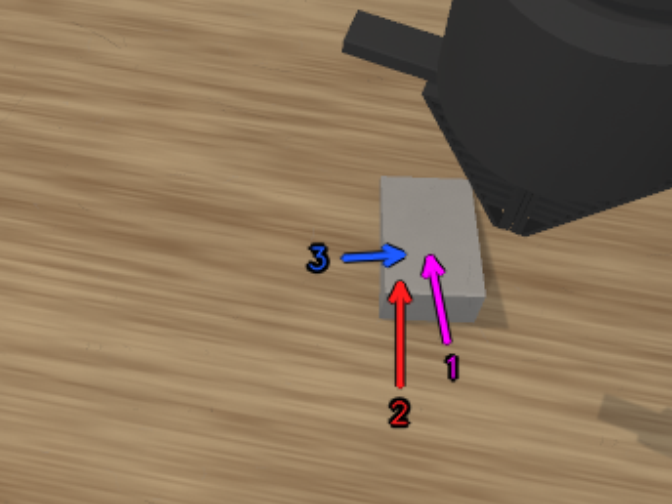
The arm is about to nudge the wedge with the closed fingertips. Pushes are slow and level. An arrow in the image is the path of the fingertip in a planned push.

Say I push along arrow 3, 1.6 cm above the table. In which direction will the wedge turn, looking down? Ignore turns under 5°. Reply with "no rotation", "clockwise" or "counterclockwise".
no rotation
